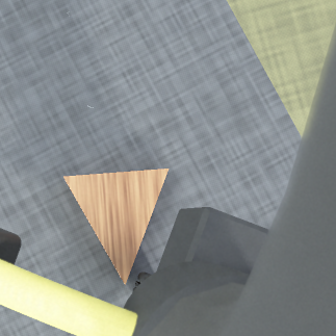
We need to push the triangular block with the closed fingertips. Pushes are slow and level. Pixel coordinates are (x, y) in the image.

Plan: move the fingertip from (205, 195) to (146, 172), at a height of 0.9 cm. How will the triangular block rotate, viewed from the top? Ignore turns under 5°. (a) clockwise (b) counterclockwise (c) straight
b

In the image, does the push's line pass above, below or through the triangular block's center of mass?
Above it
